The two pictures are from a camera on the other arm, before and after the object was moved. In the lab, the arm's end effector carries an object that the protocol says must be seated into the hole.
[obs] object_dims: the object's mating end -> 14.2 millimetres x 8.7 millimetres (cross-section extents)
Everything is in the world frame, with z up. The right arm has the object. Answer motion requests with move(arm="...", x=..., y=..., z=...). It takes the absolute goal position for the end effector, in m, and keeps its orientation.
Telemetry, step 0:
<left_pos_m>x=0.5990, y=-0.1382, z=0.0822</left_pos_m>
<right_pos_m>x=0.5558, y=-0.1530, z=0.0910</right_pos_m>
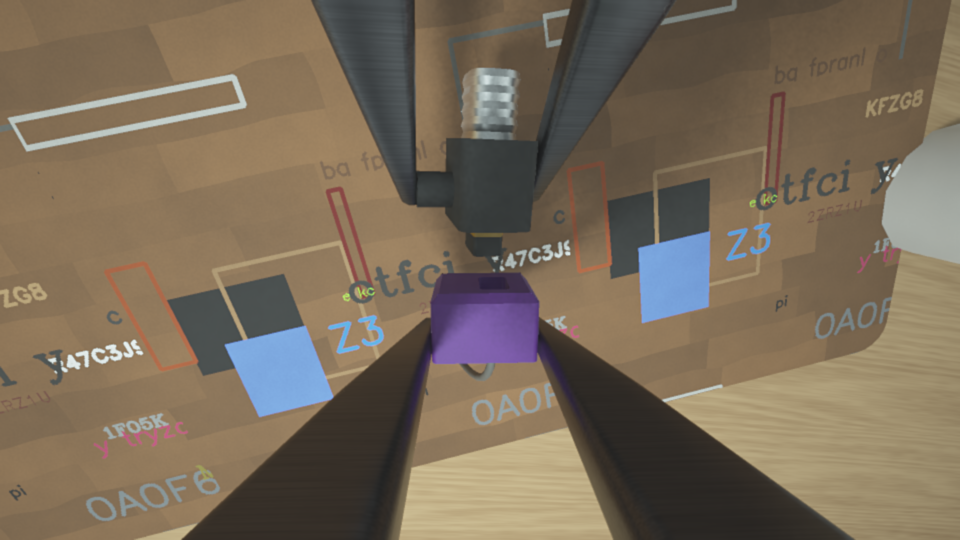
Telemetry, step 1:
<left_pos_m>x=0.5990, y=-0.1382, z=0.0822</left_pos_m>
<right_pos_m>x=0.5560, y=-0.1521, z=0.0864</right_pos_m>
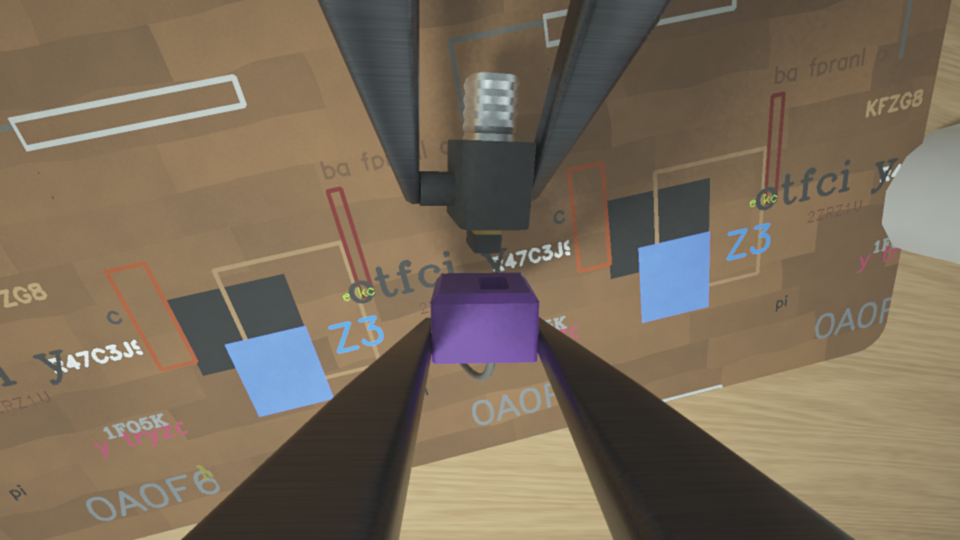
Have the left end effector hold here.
move(arm="left", x=0.5990, y=-0.1382, z=0.0822)
